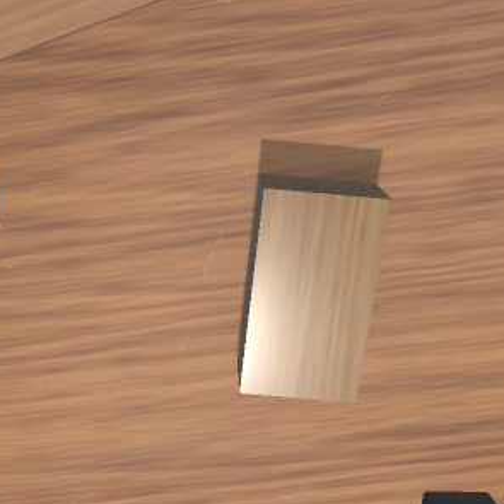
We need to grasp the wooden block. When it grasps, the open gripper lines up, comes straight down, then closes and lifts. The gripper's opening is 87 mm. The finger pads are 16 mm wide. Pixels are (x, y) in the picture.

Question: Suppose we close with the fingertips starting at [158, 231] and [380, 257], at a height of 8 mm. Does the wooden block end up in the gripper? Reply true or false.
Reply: true
